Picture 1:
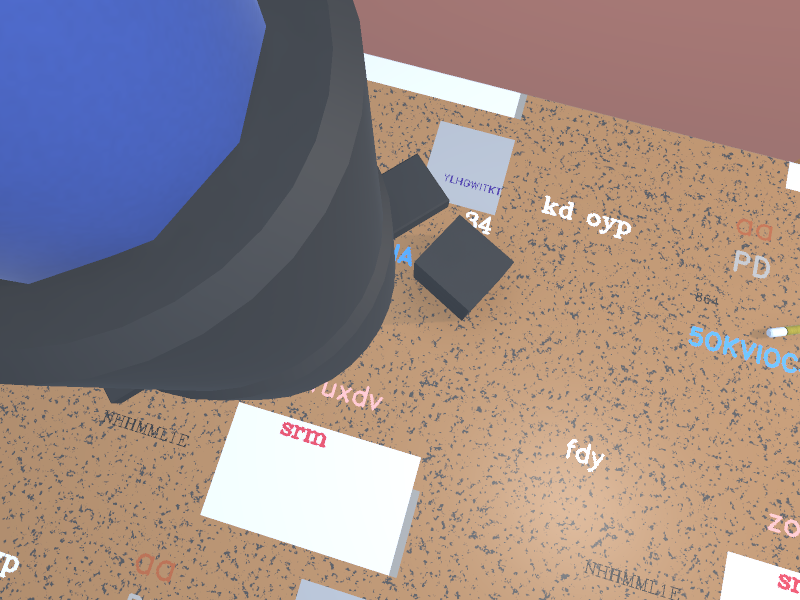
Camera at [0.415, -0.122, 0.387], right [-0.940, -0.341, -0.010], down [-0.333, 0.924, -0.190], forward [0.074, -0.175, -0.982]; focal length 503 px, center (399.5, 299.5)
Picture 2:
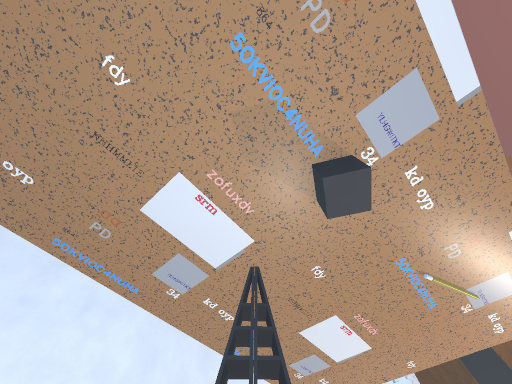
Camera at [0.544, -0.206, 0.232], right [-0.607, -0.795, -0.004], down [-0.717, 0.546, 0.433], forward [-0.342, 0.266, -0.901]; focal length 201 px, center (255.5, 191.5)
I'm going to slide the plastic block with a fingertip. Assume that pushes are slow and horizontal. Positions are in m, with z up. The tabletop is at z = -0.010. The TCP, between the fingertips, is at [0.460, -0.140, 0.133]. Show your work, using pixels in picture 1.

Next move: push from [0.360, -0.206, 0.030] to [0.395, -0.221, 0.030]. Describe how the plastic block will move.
Center of mass: [460, 269]
Path: [515, 311] to [476, 276]
The line of the push goes through the center of mass.
That leaves almost no lever to turn it.
Answer: It slides along with almost no turn.
